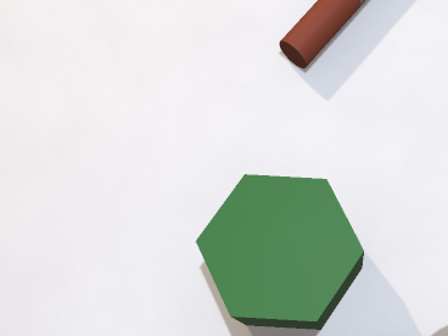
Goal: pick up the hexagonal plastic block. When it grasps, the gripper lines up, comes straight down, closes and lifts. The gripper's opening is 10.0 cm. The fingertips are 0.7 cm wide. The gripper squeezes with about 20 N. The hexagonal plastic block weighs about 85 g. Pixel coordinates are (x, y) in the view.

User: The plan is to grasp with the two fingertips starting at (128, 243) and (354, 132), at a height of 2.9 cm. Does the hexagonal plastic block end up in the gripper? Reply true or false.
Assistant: false
